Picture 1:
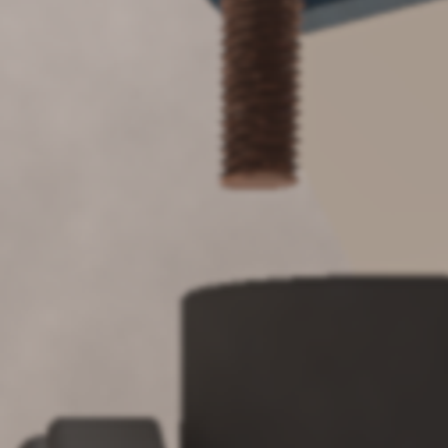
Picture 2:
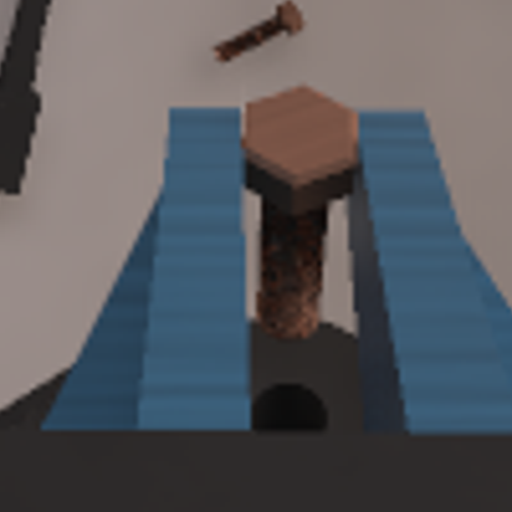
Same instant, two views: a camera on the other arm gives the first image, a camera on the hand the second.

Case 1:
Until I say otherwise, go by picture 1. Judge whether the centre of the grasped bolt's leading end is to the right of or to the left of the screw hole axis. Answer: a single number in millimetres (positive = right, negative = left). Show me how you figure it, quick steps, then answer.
Leading end at (259, 184), screw hole at (343, 290)
Gap along the axis ≈ 6.6 mm
Pushed straight in, it lands at (258, 293)
Its miss has a component of 85.1 px left
Scale that way ≈ 17.13 px/mm
Offset = 85.1 / 17.13 = 5.0 mm
Final answer: -5.0
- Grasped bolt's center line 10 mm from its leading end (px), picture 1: (261, 18)
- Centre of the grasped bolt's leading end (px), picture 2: (287, 315)
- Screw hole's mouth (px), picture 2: (288, 417)
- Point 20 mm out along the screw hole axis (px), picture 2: (299, 270)
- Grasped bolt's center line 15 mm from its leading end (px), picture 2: (295, 198)
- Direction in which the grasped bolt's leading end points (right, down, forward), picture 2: [0.00, 0.70, 0.71]
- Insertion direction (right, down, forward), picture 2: [0.00, 0.70, 0.71]
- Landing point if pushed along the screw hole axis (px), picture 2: (284, 361)
